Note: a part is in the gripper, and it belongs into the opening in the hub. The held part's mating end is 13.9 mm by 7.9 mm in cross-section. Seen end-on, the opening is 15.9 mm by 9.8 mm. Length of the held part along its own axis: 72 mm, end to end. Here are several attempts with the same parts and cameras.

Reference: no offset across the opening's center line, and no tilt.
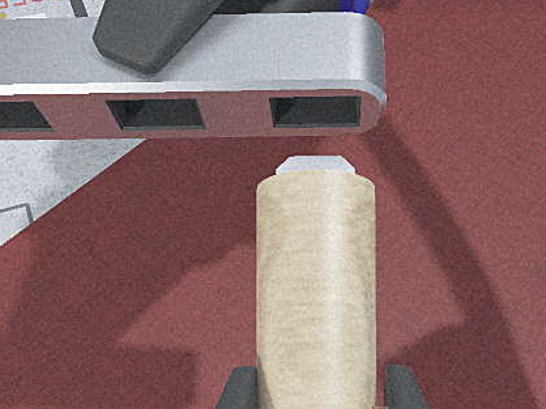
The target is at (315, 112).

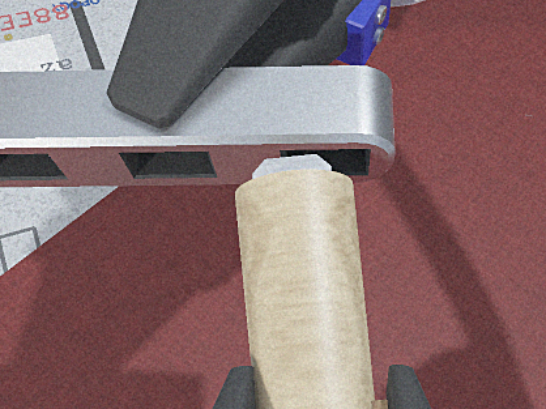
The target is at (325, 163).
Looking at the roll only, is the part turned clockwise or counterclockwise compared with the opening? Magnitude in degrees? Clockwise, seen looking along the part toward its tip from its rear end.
0°
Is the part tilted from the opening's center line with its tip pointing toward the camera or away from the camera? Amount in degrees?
0°

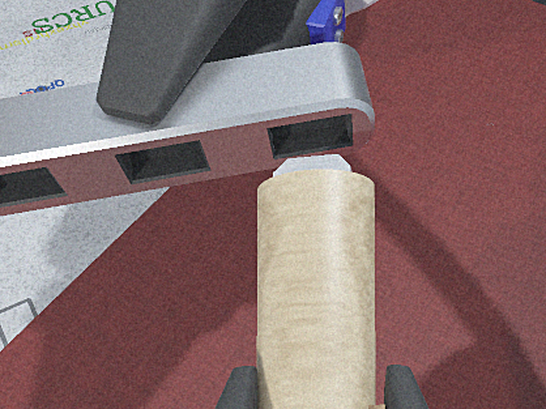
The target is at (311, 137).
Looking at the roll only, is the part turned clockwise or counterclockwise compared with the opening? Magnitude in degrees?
counterclockwise, 8°
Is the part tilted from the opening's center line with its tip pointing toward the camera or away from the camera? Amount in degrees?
toward, 6°

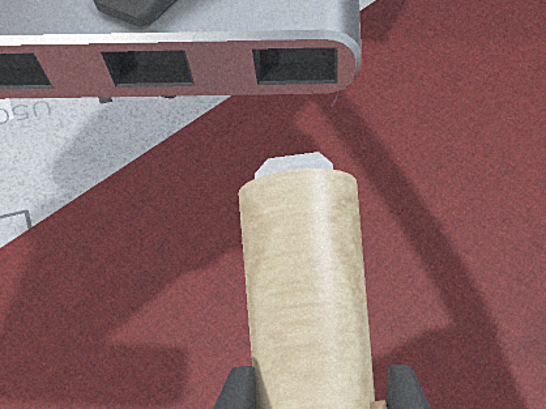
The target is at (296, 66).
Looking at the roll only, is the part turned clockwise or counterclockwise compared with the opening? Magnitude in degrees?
counterclockwise, 6°
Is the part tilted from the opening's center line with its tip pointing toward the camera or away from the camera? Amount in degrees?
toward, 7°

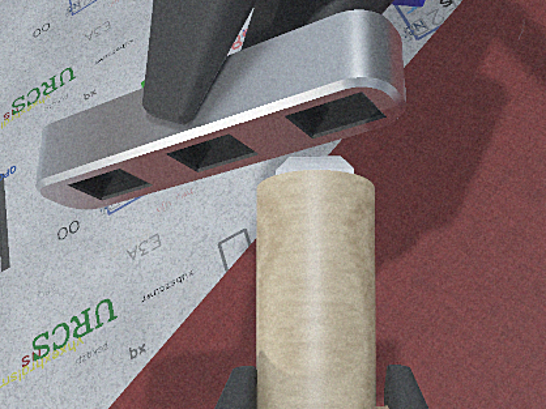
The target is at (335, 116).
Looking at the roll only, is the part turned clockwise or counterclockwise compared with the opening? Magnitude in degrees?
clockwise, 28°
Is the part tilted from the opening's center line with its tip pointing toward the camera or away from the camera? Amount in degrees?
away, 2°

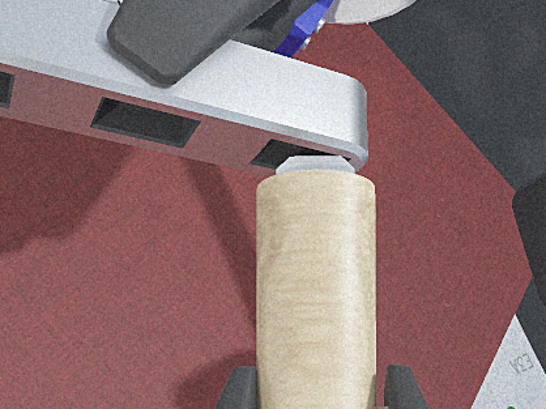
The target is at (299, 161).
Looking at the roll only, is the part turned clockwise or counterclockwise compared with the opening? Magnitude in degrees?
counterclockwise, 29°
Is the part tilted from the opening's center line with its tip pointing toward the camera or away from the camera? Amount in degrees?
0°

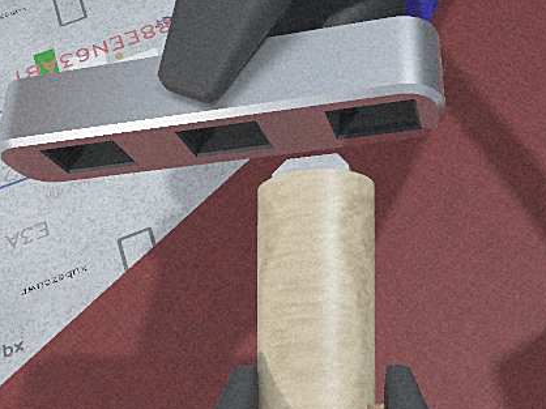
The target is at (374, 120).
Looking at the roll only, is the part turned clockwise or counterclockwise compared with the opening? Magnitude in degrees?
0°
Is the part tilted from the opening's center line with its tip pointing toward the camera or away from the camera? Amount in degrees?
0°

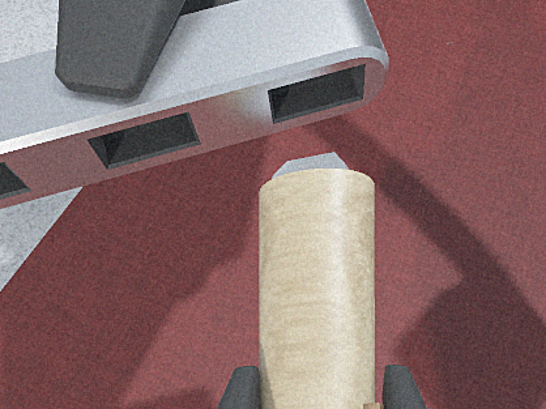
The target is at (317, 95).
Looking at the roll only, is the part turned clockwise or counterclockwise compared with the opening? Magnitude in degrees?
counterclockwise, 20°
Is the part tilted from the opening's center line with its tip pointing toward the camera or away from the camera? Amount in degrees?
away, 3°
